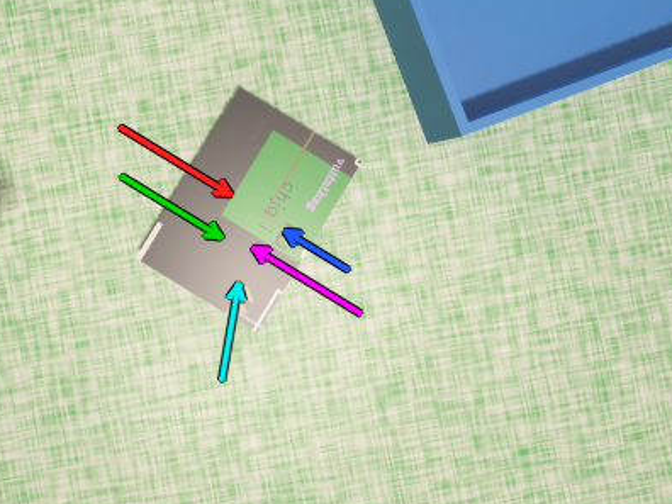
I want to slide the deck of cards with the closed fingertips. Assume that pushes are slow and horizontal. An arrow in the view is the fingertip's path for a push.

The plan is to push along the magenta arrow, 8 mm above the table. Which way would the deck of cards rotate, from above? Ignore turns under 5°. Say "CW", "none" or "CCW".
CW
